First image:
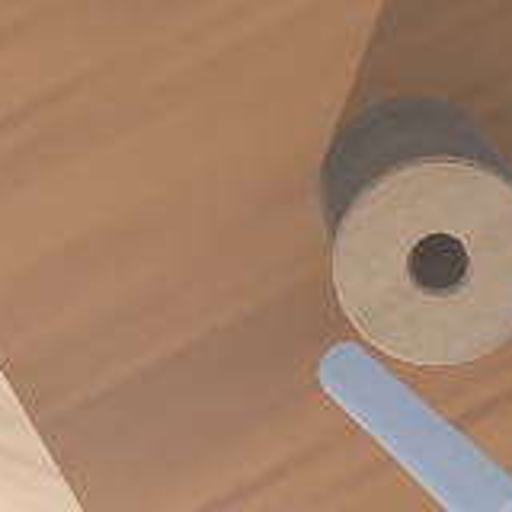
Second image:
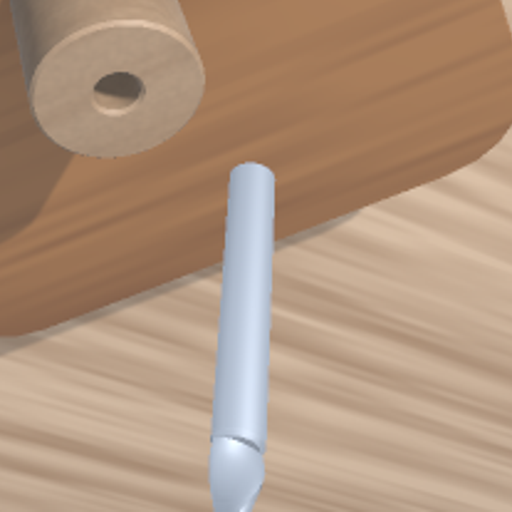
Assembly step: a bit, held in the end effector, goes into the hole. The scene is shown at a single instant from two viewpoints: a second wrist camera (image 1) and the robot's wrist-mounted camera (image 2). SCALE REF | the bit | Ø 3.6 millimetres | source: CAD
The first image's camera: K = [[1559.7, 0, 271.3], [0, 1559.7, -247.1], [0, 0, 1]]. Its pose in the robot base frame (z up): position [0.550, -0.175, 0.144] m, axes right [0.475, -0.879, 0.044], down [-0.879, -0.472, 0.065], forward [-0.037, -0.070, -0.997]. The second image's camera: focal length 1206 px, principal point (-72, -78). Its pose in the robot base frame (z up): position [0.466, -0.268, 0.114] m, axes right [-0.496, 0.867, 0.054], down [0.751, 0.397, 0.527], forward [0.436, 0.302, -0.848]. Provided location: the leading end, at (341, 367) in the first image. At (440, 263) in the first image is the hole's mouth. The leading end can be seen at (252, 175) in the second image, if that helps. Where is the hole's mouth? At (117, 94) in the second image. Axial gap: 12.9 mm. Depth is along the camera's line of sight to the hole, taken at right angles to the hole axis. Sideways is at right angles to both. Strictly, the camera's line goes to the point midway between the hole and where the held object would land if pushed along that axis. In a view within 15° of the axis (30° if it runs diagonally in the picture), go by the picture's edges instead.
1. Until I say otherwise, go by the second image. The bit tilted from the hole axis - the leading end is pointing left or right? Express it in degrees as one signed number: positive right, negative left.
+18
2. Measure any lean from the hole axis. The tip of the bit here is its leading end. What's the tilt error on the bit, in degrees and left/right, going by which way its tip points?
18° right
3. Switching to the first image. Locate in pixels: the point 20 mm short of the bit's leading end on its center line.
(479, 494)
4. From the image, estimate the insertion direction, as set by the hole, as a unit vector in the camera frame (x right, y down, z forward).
[-0.04, -0.07, 1.00]
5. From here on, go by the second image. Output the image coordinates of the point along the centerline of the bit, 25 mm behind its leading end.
(237, 449)
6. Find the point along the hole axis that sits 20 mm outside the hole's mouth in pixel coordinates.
(165, 259)
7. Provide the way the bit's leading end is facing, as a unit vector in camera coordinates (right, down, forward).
[0.25, -0.57, 0.78]
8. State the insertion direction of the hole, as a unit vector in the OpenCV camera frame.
[-0.05, -0.53, 0.85]
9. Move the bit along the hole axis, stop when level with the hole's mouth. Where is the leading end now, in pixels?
(213, 76)
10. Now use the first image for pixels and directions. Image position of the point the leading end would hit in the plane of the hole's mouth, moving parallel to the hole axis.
(326, 289)
